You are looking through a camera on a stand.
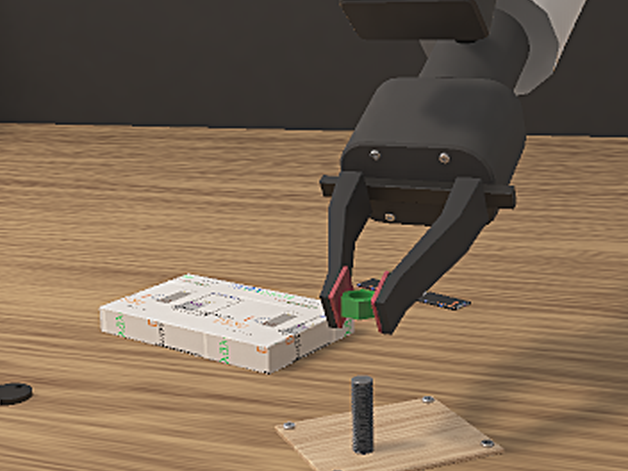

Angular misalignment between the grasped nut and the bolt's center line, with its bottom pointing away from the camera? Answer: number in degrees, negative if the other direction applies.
0

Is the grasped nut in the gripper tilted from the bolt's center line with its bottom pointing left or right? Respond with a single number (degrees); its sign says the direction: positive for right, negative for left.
0
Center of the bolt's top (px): [362, 379]
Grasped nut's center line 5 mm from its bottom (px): [360, 302]
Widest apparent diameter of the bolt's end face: 21 px
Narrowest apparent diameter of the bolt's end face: 8 px
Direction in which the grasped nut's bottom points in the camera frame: [0.05, 0.95, 0.32]
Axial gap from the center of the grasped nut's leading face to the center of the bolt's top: 30.9 mm
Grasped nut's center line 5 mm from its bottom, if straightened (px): [360, 303]
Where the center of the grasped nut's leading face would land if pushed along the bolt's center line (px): [362, 379]
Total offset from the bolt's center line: 0.0 mm
